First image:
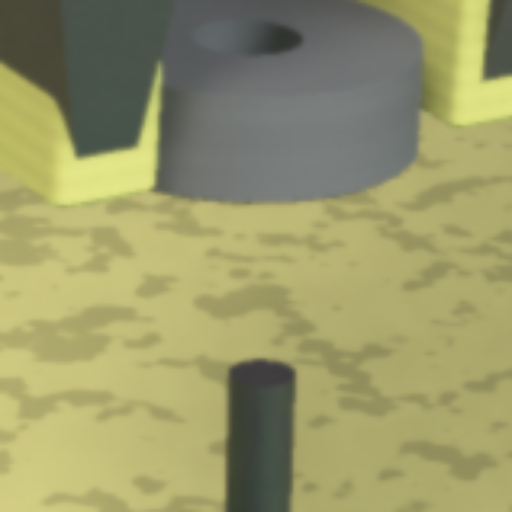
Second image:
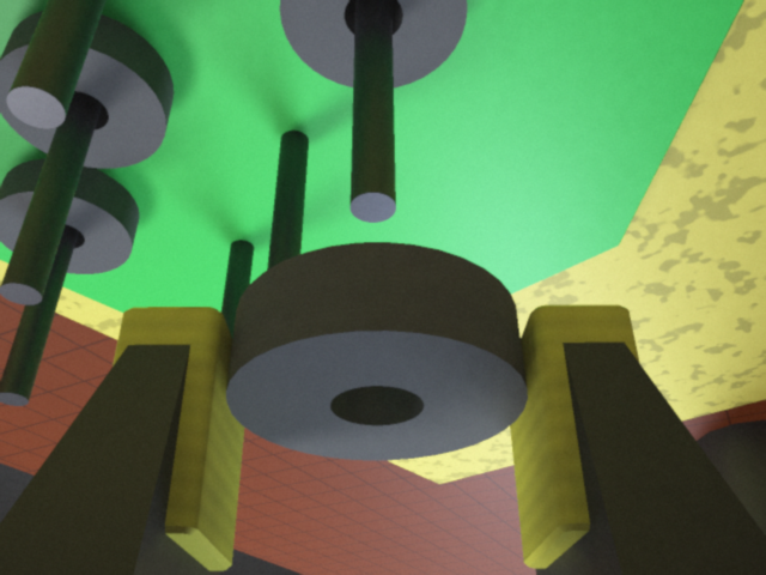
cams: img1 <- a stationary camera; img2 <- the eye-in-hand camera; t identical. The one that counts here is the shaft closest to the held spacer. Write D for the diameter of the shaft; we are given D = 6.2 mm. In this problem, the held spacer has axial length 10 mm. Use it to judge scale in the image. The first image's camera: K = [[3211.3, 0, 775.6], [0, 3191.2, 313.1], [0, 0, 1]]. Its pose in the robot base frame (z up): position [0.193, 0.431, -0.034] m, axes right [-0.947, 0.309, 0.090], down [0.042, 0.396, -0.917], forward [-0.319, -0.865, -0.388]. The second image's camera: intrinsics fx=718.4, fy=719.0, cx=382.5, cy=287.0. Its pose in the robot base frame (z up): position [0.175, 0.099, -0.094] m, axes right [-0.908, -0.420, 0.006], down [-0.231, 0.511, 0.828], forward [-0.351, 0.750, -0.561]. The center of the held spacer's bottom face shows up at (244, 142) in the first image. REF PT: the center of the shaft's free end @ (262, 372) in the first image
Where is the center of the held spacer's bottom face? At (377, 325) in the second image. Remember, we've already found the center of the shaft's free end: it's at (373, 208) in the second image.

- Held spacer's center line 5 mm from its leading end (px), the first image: (246, 89)
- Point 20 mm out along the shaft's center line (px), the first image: (268, 168)
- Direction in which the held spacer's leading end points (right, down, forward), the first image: [-0.09, 0.92, 0.39]
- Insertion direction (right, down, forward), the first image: [-0.09, 0.92, 0.39]
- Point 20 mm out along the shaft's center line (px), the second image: (372, 338)
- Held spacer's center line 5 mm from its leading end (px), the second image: (377, 364)
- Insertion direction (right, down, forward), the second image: [-0.01, -0.83, 0.56]
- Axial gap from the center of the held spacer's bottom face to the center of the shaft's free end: 20.9 mm
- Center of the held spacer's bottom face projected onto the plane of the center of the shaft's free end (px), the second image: (376, 185)
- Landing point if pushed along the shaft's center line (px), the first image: (238, 354)
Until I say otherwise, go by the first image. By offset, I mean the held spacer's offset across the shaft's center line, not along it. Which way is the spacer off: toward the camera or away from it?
Away from the camera, 4.0 mm.
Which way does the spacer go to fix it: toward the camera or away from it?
Toward the camera, 4.0 mm.
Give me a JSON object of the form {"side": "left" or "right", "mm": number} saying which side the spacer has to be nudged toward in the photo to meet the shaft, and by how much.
{"side": "right", "mm": 2.2}
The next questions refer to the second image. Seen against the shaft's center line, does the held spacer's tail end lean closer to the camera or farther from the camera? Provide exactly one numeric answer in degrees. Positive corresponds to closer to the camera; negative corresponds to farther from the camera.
0.0
